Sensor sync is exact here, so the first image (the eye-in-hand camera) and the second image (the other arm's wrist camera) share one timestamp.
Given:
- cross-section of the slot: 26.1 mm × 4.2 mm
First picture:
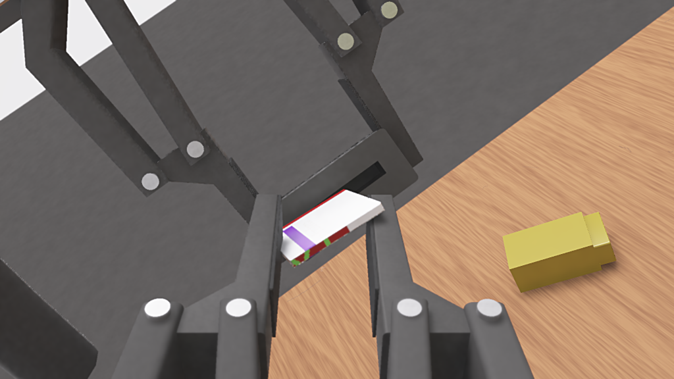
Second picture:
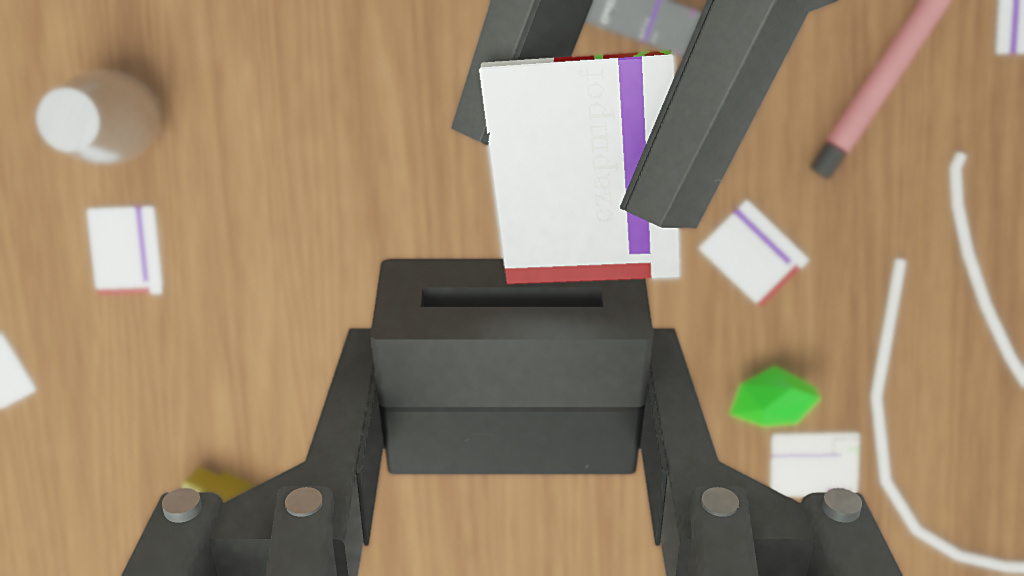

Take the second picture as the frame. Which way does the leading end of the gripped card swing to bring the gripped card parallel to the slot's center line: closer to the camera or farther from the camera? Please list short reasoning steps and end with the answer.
If it were straight, the gripped card would be seen about 49° from end-on
It's seen about 58° from end-on
Its back end leans 58 - 49 = 9° farther from the camera, so its leading end points closer to the camera
Answer: farther
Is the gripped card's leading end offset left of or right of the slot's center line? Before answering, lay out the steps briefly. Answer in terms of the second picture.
Leading end at (592,277), slot at (511,297)
Gap along the axis ≈ 5.0 mm
Pushed straight in, it lands at (591,304)
Its miss has a component of 79.2 px right
Scale that way ≈ 6.97 px/mm
Offset = 79.2 / 6.97 = 11.4 mm
Answer: right
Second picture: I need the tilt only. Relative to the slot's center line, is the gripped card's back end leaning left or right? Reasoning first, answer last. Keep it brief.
Leading end at (592,277)
30 mm back along its center line: (576,73)
If it were straight, that would be at (605,90)
The difference has a component of 28.1 px left
At about 8.14 px/mm, that's 28.1 / 8.14 = 3.5 mm
Its back end leans asin(3.5 / 30) = 7° that way, so its leading end points right
Answer: left
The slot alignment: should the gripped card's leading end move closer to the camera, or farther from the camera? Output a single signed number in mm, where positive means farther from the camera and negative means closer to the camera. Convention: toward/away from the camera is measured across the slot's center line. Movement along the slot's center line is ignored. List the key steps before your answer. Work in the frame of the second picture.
Leading end at (592,277), slot at (511,297)
Gap along the axis ≈ 5.0 mm
Pushed straight in, it lands at (591,304)
Its miss has a component of 4.3 px closer to the camera
Scale that way ≈ 4.67 px/mm
Offset = 4.3 / 4.67 = 0.9 mm
Answer: 0.9
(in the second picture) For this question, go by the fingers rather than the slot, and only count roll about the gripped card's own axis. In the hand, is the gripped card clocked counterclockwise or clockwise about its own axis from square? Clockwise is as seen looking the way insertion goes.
counterclockwise
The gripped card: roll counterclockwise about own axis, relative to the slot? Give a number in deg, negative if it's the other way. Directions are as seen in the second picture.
-5
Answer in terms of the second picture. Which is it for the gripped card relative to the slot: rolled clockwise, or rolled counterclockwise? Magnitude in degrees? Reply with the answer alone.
5° clockwise
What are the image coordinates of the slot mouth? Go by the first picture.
(343,194)
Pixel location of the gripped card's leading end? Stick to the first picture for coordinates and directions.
(307,216)
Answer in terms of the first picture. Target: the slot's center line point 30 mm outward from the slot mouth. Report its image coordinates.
(354,199)
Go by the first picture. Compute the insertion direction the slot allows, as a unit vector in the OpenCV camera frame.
[-0.07, -0.03, 1.00]
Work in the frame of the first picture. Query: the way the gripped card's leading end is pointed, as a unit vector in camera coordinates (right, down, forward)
[-0.25, -0.09, 0.96]
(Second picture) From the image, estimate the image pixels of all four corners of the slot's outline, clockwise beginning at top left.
(422,287), (601,287), (603,306), (420,306)
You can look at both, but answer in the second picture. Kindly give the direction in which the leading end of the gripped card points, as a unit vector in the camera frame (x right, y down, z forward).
[0.11, 0.84, 0.53]
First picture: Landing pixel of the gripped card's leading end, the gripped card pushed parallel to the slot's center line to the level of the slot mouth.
(307,214)
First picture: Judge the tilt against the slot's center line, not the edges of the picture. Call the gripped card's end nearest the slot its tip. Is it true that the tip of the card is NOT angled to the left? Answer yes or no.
no
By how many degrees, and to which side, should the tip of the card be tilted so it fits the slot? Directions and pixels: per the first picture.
11° to the right
